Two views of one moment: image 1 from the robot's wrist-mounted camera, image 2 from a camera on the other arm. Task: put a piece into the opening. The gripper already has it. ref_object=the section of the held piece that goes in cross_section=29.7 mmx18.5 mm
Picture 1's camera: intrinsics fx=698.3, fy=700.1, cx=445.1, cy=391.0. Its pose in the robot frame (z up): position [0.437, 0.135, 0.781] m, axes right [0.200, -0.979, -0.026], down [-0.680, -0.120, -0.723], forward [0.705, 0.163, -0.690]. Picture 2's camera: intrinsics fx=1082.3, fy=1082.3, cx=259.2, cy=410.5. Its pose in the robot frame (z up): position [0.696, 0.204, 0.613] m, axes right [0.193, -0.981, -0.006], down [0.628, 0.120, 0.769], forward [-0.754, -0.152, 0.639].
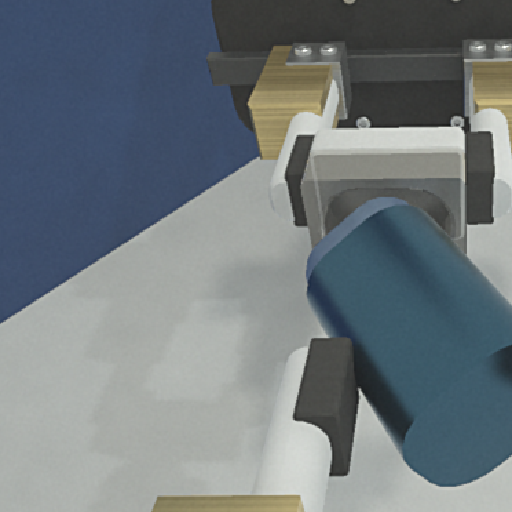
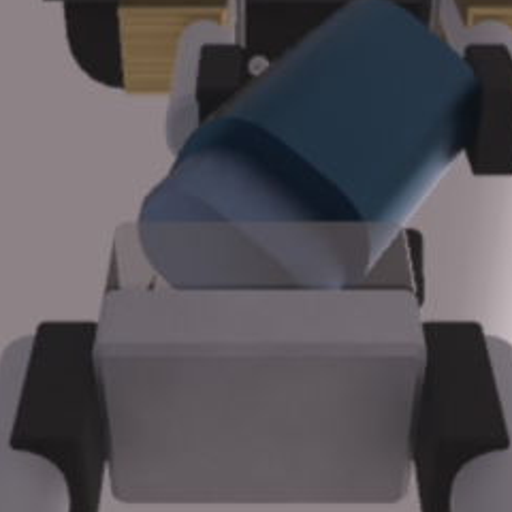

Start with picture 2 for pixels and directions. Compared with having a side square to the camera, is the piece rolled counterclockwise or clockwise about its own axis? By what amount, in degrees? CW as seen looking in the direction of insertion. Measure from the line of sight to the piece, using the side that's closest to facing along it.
clockwise, 7°

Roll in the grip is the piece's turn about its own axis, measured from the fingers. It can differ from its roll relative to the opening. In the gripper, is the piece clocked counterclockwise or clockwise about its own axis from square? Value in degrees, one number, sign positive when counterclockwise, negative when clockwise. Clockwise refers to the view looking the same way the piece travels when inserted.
+28

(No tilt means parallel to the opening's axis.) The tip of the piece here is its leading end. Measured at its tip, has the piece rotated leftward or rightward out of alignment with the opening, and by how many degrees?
Leftward, 28°

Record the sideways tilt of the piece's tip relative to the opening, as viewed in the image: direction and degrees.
Left, 28°

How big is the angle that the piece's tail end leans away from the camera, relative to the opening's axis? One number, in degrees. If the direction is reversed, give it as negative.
-2

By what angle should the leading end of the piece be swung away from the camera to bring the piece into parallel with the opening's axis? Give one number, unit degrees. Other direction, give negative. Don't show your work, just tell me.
-2

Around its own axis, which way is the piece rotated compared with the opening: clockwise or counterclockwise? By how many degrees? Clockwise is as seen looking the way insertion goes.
counterclockwise, 29°

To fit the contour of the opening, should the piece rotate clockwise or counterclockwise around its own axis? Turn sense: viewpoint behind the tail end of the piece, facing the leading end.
clockwise

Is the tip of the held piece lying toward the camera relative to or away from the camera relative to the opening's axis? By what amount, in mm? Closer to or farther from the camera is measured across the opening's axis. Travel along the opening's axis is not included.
0 mm

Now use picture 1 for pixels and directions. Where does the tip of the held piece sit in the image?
(360, 247)

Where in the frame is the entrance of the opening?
(386, 229)

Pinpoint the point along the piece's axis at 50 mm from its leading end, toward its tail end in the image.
(466, 388)

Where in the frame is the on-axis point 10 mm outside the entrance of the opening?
(384, 254)

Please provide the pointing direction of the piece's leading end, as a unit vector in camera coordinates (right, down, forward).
[-0.47, -0.64, 0.60]

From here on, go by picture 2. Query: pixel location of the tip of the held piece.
(219, 271)

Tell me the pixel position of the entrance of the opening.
(259, 304)

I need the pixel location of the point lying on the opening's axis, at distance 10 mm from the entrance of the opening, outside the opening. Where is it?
(259, 261)

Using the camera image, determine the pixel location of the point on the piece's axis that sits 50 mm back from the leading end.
(366, 117)

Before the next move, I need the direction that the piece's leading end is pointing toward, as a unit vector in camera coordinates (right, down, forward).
[-0.47, 0.61, -0.64]

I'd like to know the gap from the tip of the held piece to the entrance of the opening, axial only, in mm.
8 mm

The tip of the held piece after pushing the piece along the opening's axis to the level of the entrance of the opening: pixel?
(218, 306)

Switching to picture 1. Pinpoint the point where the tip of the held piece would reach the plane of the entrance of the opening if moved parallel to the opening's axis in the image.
(363, 228)

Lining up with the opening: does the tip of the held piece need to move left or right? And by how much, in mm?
right, 6 mm

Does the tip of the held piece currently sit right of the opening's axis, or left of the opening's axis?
left
